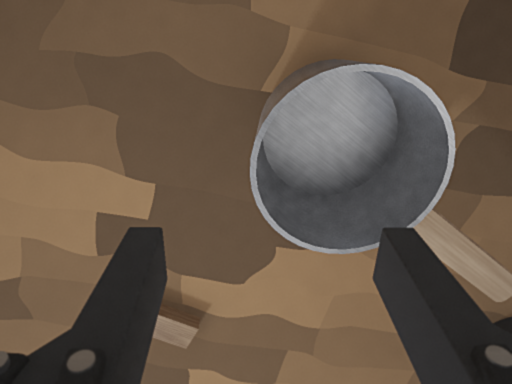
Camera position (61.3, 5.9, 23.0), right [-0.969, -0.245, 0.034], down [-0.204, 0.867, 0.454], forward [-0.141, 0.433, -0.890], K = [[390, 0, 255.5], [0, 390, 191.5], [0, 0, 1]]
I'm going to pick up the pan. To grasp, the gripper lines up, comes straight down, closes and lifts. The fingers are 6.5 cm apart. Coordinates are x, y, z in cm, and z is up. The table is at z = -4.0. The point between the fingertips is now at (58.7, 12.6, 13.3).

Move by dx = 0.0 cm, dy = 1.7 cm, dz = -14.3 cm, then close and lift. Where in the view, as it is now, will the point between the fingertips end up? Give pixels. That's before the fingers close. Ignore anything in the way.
(249, 144)

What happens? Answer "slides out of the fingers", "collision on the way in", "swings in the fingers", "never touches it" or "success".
success
